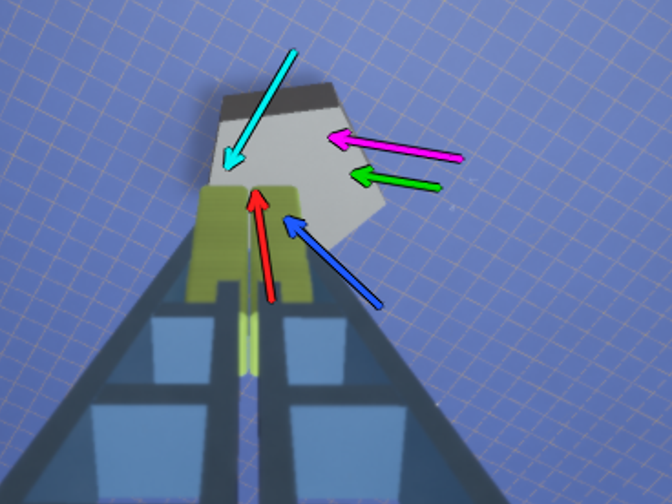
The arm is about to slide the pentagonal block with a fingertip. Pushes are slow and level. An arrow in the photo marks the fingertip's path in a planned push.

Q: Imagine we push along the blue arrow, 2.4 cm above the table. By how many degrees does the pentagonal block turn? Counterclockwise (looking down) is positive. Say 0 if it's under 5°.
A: -20
